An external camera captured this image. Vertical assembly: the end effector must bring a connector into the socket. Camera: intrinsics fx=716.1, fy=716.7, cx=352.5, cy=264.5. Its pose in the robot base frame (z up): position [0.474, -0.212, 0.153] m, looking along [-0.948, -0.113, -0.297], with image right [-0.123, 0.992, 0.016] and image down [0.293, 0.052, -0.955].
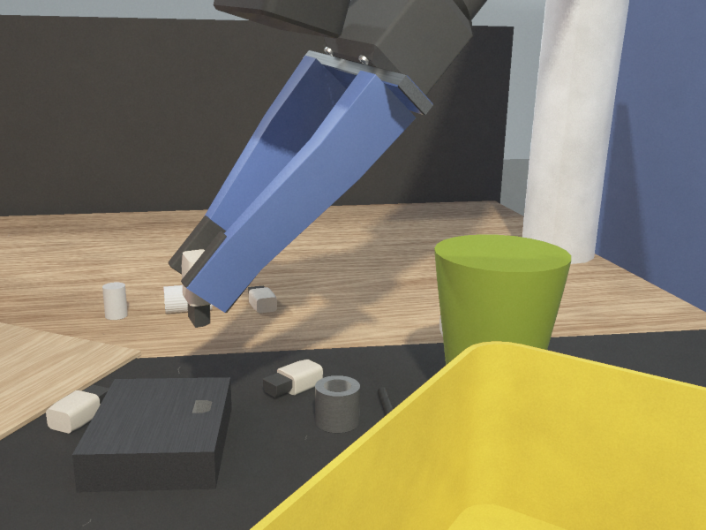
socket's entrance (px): (202, 406)
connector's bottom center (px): (199, 321)
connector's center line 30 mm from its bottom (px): (198, 260)
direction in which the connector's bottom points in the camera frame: [-0.06, 0.93, 0.36]
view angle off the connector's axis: 64.1°
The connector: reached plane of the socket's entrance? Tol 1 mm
no
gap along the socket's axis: 44 mm
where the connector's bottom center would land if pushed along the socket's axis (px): (204, 406)
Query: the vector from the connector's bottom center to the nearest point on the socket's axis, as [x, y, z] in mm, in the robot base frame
[-0.4, -0.9, 0.0]
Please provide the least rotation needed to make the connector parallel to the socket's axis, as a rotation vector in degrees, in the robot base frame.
[3, -4, 0]
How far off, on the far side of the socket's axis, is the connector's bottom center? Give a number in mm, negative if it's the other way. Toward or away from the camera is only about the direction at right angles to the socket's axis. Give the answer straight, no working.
-1
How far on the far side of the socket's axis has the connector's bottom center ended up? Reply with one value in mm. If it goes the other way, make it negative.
-1
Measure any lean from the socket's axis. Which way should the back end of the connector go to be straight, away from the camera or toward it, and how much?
Away from the camera, 4.5 degrees.
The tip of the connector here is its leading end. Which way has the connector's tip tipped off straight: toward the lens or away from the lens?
Away from the lens, by 4.5°.
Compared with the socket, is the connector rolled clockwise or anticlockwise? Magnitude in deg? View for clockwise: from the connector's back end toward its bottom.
anticlockwise, 23.6°
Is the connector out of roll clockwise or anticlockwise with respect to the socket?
anticlockwise
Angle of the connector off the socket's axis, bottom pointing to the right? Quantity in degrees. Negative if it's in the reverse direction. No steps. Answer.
-1.3
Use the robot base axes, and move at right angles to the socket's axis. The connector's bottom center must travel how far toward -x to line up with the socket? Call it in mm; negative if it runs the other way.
0
